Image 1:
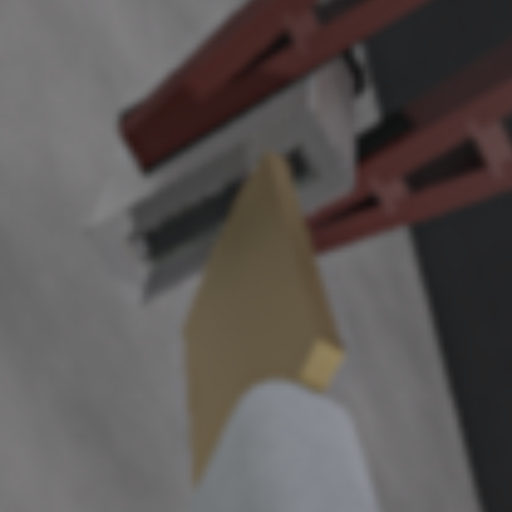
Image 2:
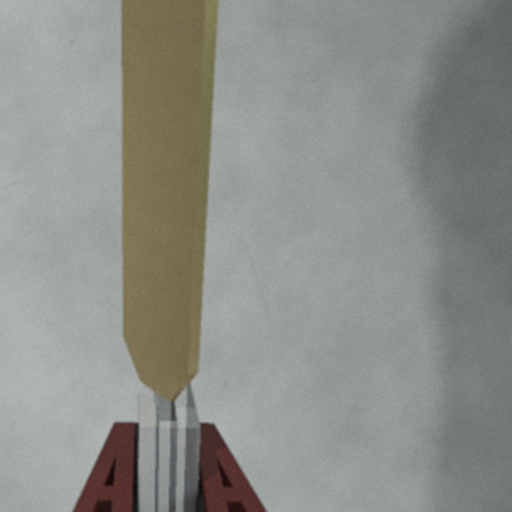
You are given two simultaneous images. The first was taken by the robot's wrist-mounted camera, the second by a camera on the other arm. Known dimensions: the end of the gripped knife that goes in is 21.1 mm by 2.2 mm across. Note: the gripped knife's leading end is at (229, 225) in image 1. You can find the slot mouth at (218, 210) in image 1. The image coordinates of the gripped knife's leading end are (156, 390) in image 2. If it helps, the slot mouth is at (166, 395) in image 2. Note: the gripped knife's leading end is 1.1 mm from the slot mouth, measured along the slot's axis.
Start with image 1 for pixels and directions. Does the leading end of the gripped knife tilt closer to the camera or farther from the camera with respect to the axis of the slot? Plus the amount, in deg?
4.8 degrees farther

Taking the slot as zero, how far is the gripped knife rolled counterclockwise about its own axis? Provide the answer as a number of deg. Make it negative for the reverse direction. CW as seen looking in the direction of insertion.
+33.9

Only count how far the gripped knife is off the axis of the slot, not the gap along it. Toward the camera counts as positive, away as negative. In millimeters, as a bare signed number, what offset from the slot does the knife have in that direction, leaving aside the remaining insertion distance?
-1.1

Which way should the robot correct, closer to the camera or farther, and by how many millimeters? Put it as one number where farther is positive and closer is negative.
-1.1 mm

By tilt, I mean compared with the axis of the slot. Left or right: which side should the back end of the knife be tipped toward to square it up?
Left
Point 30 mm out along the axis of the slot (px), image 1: (198, 305)
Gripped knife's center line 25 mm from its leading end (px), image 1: (240, 290)
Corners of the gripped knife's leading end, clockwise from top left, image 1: (244, 182), (253, 187), (215, 267), (206, 263)
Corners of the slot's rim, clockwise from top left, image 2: (156, 376), (171, 376), (177, 418), (159, 418)
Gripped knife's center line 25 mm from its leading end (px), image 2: (159, 263)
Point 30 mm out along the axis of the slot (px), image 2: (169, 237)
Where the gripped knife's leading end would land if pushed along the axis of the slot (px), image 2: (156, 396)
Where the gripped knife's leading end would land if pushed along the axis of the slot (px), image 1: (230, 222)
